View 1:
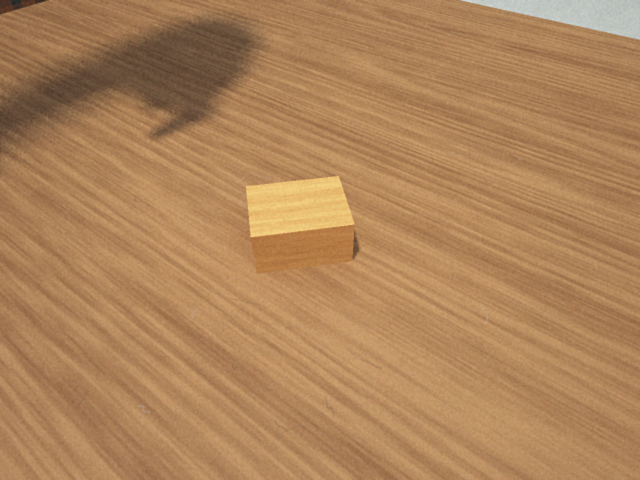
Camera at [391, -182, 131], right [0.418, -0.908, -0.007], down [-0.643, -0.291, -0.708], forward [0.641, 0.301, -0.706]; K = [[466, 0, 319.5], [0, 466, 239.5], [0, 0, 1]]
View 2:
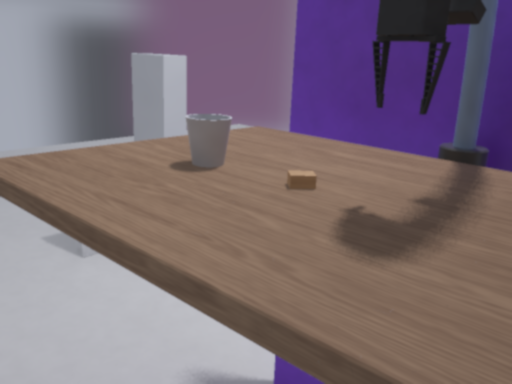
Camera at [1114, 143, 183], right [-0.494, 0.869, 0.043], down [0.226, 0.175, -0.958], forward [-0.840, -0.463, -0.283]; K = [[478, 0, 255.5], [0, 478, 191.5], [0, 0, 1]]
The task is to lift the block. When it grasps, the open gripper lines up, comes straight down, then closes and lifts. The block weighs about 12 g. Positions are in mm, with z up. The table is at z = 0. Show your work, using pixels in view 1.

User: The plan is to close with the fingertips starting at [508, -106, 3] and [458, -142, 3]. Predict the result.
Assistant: Open fingertips: [272, 224] and [296, 354]
Their height above the table: 3 mm
Way in: a finger hits the block at [261, 192].
Answer: A finger hits the block on the way in.
